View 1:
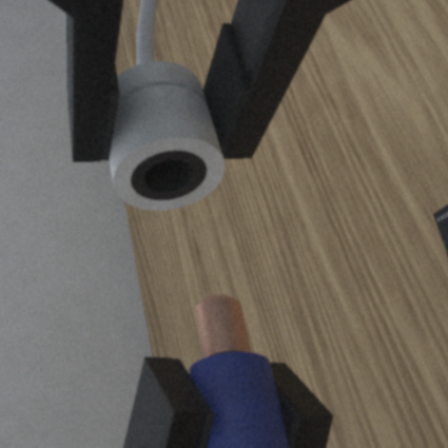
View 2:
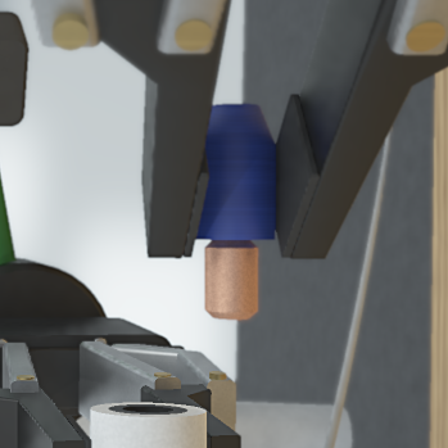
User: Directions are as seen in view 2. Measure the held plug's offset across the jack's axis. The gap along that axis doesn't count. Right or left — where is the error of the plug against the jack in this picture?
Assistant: Right
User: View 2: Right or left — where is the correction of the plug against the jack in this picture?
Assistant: Left
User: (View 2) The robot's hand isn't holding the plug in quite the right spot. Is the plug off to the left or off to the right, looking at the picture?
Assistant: It's off to the right.
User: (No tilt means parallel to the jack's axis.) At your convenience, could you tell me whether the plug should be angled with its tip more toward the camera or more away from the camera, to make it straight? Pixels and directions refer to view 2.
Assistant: Toward
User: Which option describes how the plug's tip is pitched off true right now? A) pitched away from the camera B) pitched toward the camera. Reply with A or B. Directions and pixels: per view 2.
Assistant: A
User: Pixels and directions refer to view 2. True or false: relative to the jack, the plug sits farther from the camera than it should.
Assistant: False
